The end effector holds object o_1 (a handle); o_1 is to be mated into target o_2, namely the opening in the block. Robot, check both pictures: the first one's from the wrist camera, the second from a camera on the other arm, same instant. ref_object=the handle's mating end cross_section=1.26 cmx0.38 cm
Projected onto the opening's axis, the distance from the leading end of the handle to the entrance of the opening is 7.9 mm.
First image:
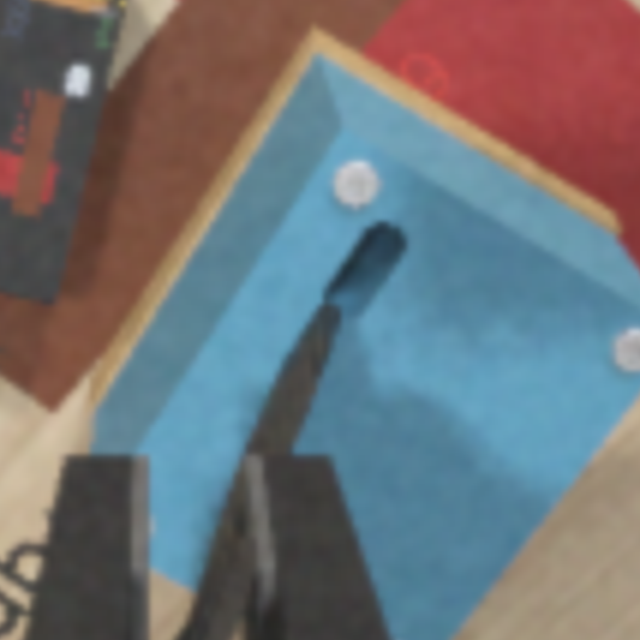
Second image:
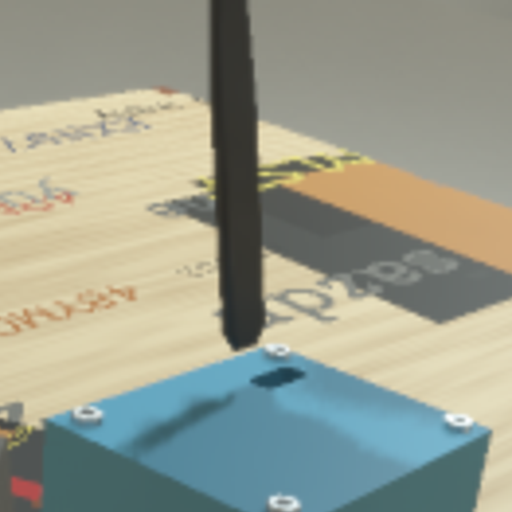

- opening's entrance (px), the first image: (364, 272)
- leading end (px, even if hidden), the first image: (313, 336)
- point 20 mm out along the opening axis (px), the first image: (379, 321)
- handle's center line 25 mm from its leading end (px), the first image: (293, 386)
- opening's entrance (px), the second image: (278, 377)
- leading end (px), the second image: (244, 347)
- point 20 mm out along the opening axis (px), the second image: (290, 288)
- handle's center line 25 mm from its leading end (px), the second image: (239, 225)
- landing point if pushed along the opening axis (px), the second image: (240, 382)
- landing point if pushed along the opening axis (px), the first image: (309, 316)

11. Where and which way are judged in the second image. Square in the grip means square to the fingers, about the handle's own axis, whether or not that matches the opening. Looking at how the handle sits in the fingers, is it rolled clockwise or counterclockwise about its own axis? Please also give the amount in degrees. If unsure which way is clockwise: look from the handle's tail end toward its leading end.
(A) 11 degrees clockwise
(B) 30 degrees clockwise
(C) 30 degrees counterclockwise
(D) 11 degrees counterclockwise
B

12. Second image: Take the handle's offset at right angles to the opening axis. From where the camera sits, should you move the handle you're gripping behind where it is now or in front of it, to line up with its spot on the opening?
Behind

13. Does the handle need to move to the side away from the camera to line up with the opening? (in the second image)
Yes

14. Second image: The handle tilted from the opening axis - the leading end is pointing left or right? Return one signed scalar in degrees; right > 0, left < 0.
10

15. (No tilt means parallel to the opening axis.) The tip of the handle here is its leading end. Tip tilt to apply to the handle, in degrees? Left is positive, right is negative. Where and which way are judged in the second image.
+10°

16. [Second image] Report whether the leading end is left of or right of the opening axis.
left

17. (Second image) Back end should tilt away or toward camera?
toward

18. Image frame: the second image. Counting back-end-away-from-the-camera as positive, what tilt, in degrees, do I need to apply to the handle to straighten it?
-7 degrees

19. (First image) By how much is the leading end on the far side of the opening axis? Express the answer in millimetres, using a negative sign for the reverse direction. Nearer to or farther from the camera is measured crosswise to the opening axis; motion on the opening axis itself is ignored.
4.1

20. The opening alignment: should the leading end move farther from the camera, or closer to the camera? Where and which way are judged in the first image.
closer
